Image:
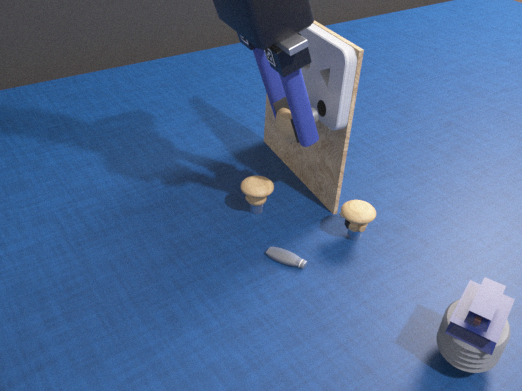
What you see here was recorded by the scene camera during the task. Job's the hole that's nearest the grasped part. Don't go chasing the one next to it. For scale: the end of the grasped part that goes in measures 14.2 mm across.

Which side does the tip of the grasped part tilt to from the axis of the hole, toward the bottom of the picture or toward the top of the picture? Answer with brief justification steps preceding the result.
Tip at [314, 114]
30 mm back along its center line: [289, 125]
If it were straight, that would be at [287, 119]
The difference has a component of 5.6 px toward the bottom of the picture
At about 1.05 px/mm, that's 5.6 / 1.05 = 5.3 mm
Its tail end leans asin(5.3 / 30) = 10° that way, so its tip points toward the top of the picture
So: up
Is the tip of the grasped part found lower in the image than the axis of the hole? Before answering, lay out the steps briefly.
Tip at [314, 114], hole at [321, 108]
Gap along the axis ≈ 10.6 mm
Pushed straight in, it lands at [323, 112]
Its miss has a component of 4.6 px toward the bottom of the picture
Scale that way ≈ 1.02 px/mm
Offset = 4.6 / 1.02 = 4.5 mm
So: yes
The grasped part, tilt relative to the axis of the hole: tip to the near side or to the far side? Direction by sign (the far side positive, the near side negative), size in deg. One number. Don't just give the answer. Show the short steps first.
If it were straight, the grasped part would be seen about 60° from end-on
It's seen about 60° from end-on
Its tail end leans 60 - 60 = 0°
So: 0
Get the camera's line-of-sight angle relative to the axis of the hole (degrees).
59
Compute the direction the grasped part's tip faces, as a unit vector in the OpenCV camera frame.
[0.84, -0.39, 0.37]
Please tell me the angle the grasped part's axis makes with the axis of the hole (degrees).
10
